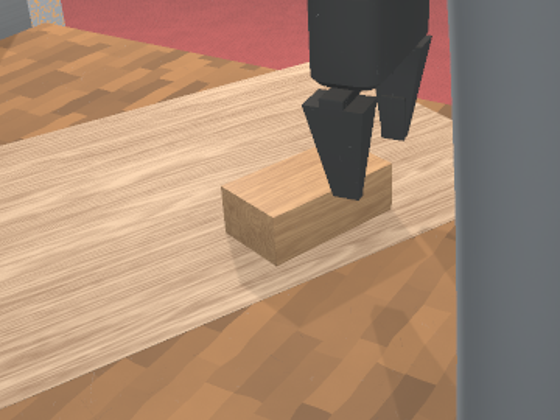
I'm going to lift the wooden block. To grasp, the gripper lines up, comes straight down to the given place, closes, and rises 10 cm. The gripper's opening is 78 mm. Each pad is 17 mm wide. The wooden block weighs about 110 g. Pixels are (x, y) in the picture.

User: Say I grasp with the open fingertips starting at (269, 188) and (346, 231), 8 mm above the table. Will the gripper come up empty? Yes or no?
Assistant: No
